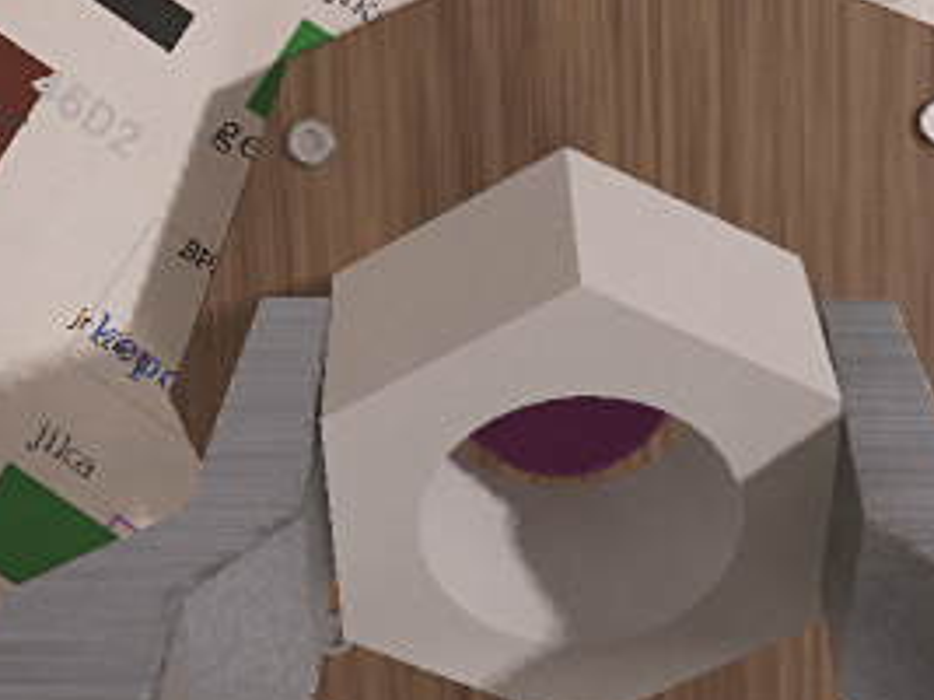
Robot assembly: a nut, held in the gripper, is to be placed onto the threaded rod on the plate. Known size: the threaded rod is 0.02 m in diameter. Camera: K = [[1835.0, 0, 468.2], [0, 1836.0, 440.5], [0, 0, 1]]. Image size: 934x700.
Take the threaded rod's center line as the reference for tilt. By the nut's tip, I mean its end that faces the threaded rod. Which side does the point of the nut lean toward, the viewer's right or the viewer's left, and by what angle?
The viewer's left, 2°
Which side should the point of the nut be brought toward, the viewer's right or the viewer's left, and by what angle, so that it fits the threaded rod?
The viewer's right, 2°
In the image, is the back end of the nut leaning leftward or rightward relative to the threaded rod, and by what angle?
Rightward, 2°
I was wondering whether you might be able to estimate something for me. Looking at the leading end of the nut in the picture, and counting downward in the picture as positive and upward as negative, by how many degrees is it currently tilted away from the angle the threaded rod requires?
-29°
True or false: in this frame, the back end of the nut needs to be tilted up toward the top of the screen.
True
